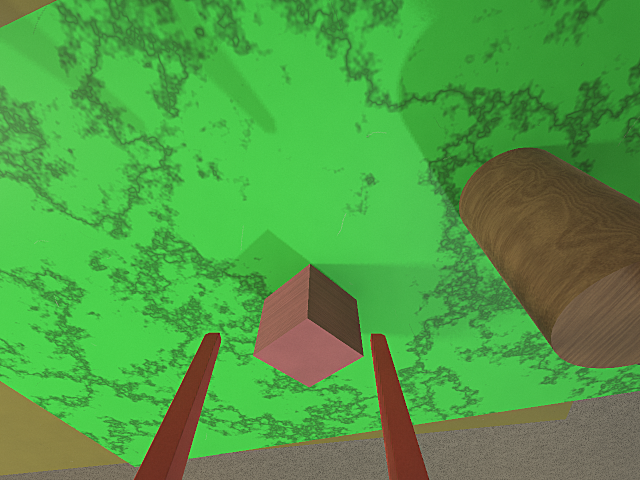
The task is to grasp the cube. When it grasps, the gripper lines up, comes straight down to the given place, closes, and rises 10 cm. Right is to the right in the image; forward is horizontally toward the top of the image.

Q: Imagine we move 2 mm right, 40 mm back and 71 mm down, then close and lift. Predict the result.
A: It slips out as the fingers close.

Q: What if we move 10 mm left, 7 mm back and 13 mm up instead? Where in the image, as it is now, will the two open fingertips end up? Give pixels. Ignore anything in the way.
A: (189, 373) and (347, 374)

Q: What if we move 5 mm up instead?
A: (217, 346) and (372, 346)

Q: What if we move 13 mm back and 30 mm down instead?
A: (240, 305) and (361, 306)

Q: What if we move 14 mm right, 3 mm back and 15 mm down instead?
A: (260, 313) and (395, 314)

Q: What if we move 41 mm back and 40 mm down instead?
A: (250, 327) and (355, 328)

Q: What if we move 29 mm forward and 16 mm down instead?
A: (218, 257) and (371, 258)

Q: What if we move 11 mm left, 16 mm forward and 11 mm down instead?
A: (193, 289) and (343, 290)

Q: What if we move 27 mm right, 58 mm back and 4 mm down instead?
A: (292, 400) and (410, 401)
